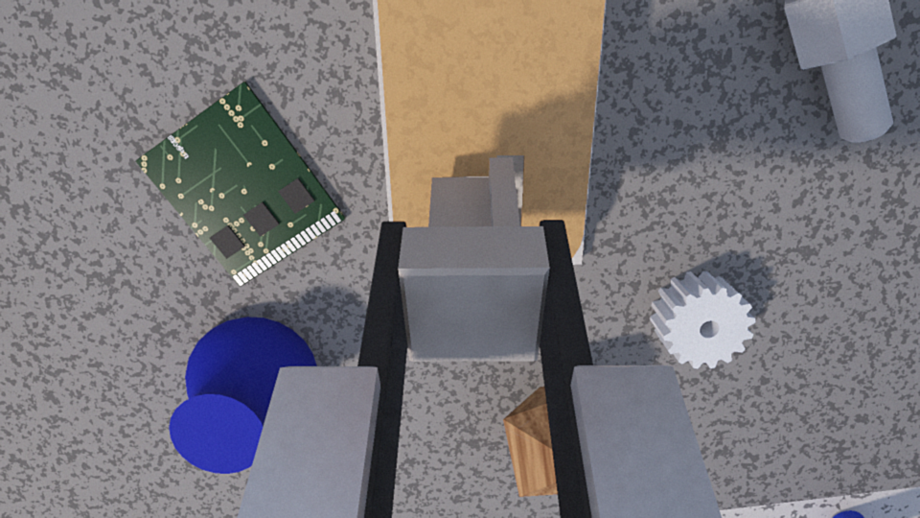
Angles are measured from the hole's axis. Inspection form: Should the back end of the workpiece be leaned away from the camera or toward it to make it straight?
The back end should be leaned 16° toward the camera.

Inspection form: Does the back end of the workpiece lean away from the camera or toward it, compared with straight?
The back end leans 16° away from the camera.

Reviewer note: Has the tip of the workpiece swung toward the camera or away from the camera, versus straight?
The tip has swung 16° toward the camera.

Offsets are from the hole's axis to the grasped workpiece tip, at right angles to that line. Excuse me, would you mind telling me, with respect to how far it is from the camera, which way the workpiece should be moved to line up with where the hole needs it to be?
Farther from the camera

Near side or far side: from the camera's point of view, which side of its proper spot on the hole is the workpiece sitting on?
Near side

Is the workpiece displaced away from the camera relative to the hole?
No

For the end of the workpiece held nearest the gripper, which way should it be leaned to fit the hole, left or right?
right

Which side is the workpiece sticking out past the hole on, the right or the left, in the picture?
left

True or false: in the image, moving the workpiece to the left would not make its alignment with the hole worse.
False
